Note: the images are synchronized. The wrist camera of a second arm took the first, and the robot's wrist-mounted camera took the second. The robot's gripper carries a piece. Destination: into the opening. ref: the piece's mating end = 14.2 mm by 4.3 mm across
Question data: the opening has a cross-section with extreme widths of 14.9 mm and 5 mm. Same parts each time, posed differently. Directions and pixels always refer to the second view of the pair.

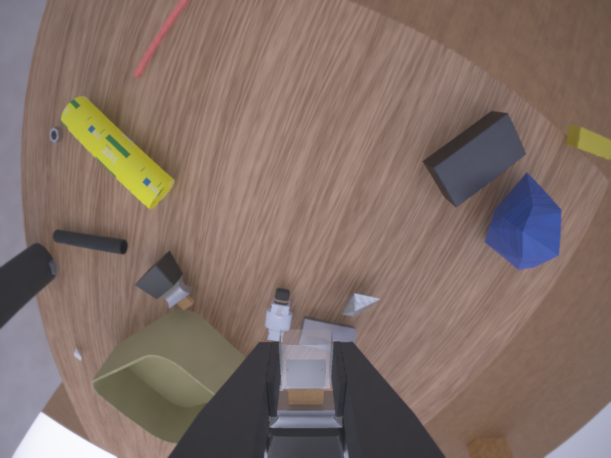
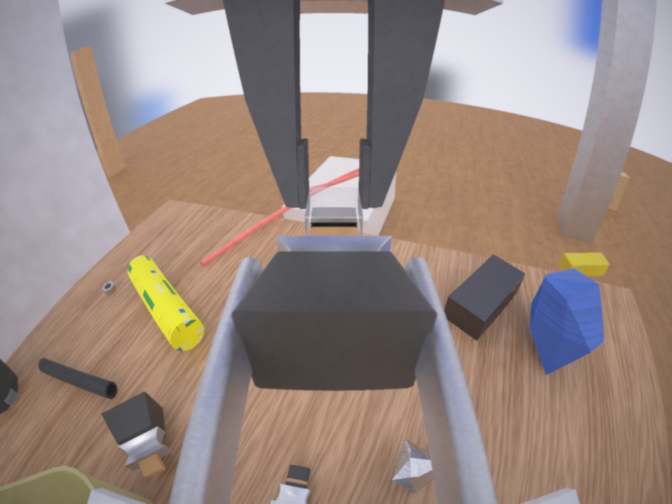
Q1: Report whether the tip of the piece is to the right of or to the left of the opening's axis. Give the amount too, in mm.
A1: 0.0 mm
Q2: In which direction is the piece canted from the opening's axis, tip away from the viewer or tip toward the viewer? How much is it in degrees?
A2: 0 degrees
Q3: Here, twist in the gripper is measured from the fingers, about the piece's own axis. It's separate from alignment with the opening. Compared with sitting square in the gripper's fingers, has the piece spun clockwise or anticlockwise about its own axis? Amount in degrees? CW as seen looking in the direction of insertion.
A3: 0 degrees
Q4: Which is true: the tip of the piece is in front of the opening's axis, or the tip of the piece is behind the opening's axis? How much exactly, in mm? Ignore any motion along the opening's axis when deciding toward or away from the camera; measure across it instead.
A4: 0.0 mm
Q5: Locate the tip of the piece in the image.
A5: (333, 232)
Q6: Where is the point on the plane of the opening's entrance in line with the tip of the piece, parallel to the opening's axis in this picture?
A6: (333, 229)
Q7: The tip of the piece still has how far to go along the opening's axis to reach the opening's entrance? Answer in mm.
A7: 2.4 mm

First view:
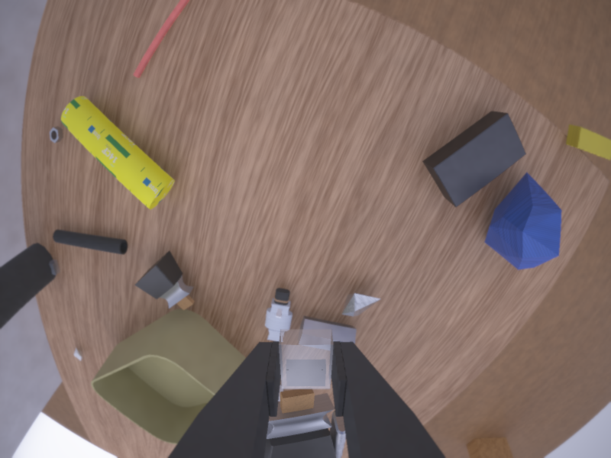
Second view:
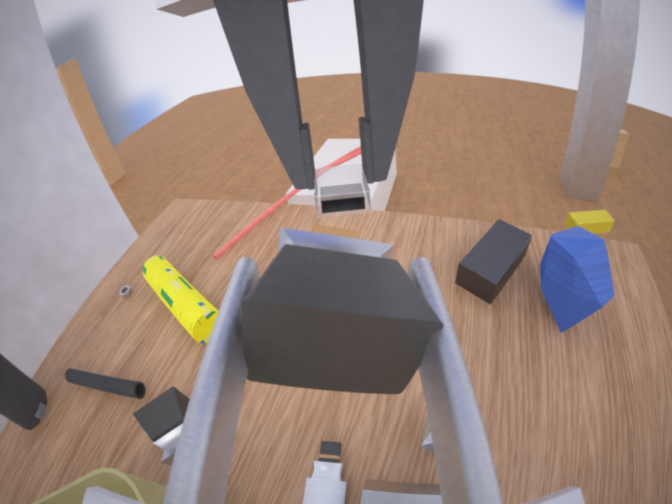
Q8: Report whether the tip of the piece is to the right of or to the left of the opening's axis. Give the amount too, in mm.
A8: left, 3.7 mm
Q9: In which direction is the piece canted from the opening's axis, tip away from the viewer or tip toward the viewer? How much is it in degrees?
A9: away, 3 degrees
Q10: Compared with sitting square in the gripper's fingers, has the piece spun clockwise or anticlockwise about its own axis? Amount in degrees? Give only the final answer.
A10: clockwise, 10 degrees
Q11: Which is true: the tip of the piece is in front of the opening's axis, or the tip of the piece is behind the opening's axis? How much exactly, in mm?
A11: behind, 3.3 mm
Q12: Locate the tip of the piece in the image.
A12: (334, 232)
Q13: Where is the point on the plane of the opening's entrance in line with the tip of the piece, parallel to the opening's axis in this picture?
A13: (333, 214)
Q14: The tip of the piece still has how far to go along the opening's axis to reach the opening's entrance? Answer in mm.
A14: 11.1 mm

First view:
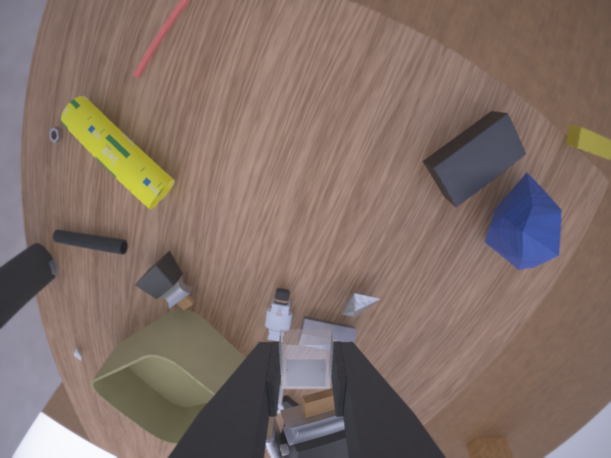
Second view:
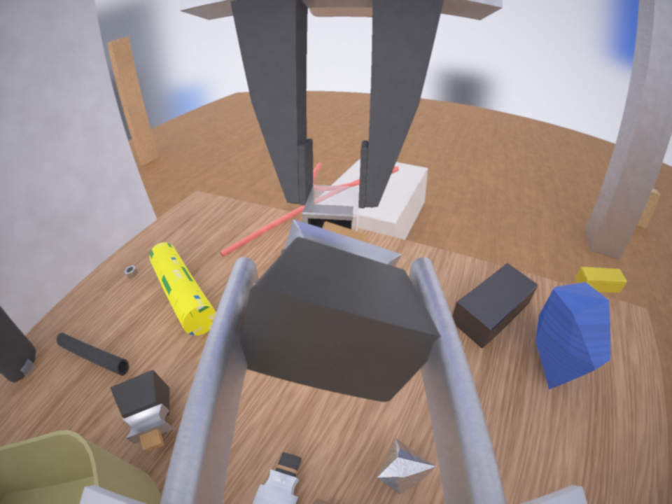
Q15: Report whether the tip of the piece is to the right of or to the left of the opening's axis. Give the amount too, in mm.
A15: right, 5.3 mm
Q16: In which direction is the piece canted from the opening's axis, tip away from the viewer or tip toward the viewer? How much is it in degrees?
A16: away, 1 degree
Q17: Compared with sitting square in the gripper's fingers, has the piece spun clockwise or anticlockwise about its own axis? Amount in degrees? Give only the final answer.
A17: clockwise, 18 degrees
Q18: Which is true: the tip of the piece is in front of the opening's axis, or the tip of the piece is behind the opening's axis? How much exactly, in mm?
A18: in front, 2.5 mm
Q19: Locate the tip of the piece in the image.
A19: (344, 233)
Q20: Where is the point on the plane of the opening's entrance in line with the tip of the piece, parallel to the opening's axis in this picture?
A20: (346, 222)
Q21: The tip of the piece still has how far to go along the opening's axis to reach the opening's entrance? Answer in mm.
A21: 7.1 mm
